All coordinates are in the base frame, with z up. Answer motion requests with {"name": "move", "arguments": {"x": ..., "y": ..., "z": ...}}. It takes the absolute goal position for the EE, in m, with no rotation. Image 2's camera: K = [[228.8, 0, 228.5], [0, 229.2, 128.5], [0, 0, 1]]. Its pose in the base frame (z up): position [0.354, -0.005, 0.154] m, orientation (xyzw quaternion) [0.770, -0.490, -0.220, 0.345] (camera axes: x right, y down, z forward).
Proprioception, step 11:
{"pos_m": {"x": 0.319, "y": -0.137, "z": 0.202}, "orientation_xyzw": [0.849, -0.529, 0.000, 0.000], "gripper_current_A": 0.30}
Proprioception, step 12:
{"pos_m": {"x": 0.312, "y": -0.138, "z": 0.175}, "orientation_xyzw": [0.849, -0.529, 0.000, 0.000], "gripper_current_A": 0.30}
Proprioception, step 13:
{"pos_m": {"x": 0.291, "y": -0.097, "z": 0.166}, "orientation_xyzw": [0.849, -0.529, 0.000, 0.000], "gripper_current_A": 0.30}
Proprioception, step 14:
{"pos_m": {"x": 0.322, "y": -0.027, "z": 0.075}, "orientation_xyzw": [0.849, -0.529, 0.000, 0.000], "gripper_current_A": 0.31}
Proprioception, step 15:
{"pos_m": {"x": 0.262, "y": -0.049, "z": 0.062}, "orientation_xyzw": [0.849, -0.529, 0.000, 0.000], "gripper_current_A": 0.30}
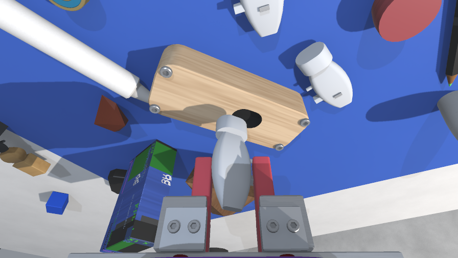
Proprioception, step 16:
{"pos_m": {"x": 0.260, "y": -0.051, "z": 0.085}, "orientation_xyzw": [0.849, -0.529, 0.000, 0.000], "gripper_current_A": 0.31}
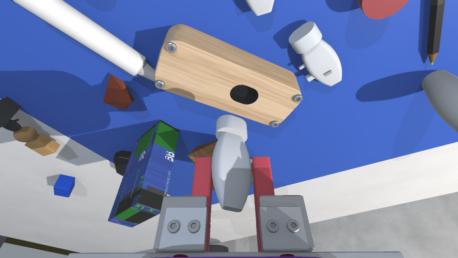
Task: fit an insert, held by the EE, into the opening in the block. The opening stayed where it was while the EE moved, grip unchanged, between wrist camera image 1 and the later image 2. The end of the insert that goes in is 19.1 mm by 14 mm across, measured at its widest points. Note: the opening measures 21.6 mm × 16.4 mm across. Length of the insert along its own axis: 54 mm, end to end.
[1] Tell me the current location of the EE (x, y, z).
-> {"x": 0.260, "y": -0.051, "z": 0.085}
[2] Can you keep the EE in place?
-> {"name": "move", "arguments": {"x": 0.260, "y": -0.051, "z": 0.085}}
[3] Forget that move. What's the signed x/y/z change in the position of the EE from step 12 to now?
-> {"x": -0.052, "y": 0.087, "z": -0.090}
